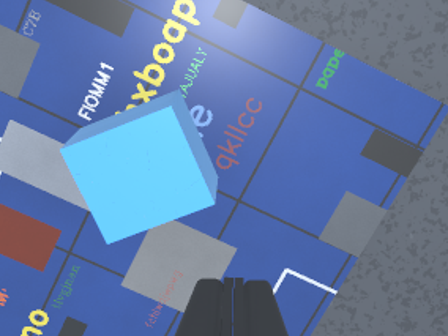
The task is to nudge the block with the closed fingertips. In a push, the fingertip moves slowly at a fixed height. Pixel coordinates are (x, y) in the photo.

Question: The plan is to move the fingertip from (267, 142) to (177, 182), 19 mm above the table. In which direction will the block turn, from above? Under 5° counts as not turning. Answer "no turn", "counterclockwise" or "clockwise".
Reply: clockwise
